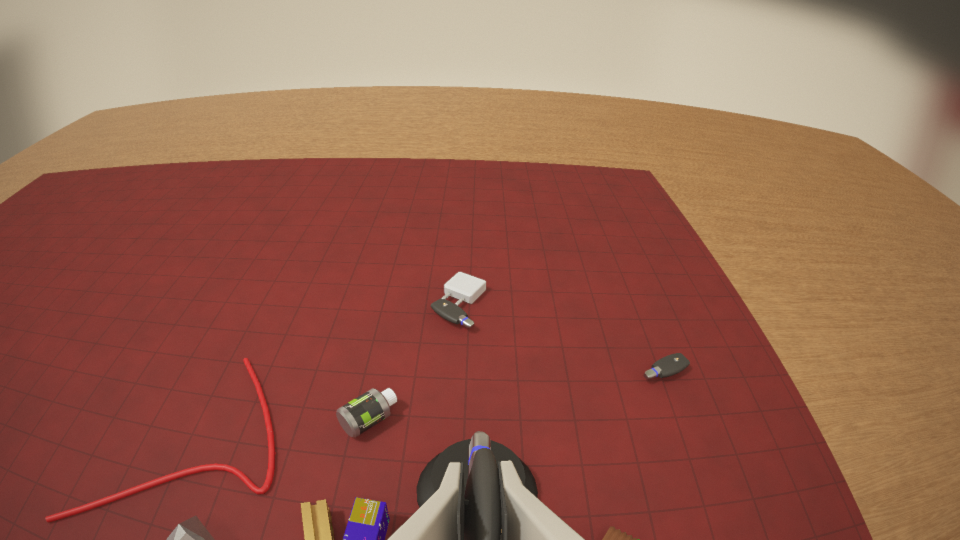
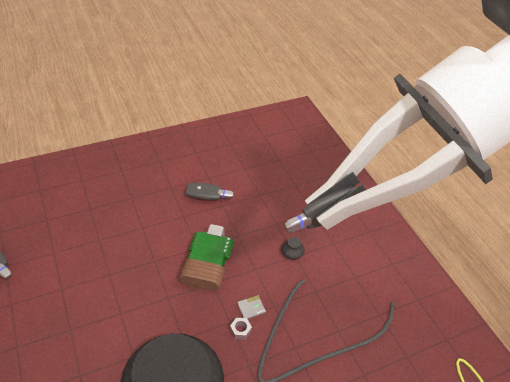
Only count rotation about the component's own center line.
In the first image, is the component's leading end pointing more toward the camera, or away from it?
Away

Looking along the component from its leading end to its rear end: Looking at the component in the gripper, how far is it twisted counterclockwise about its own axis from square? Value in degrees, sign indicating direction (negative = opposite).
15
